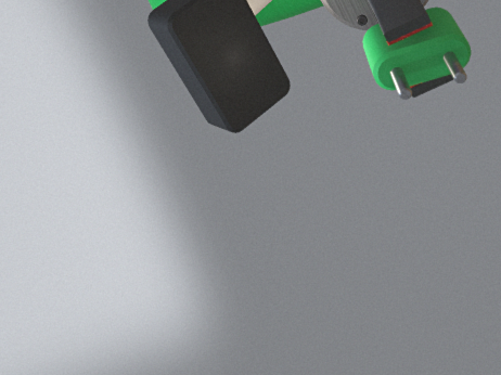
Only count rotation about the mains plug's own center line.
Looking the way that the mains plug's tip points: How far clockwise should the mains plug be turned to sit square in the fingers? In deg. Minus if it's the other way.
9

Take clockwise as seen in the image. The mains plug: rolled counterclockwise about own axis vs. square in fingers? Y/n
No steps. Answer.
no

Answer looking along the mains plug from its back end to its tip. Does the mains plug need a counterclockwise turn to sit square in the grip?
no

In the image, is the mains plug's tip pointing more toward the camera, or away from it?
toward
